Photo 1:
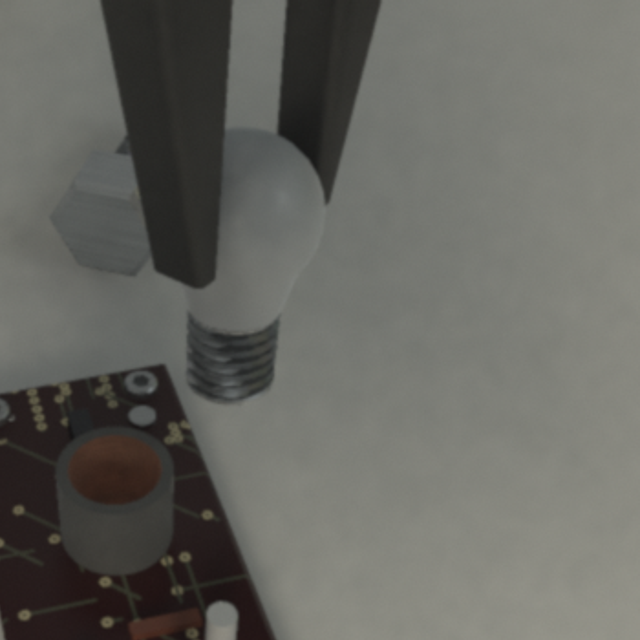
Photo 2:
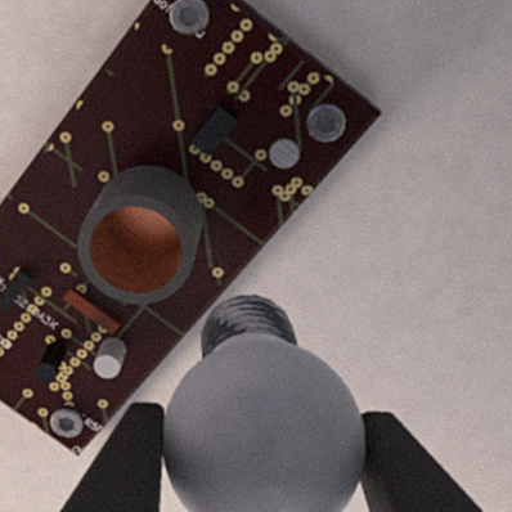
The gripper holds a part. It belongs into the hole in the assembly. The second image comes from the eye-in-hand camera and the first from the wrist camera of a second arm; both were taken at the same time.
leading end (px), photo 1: [229, 379]
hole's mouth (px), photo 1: [114, 469]
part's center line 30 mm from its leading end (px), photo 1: [242, 174]
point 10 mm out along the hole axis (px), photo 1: [113, 417]
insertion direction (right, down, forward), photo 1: [0.02, 0.69, 0.73]
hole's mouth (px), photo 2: [135, 250]
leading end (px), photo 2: [247, 336]
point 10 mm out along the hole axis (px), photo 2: [122, 281]
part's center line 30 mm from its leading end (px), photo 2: [266, 469]
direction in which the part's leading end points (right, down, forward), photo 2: [0.02, -0.28, 0.96]
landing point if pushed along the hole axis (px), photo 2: [250, 305]
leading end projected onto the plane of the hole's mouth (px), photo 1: [226, 427]
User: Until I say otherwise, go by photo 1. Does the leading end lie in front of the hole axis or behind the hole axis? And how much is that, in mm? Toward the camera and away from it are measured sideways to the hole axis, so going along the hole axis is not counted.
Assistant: behind, 8.2 mm
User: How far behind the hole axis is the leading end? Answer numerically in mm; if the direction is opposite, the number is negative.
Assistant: +8.2
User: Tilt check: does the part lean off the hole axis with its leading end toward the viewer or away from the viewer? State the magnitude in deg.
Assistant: toward, 7 degrees
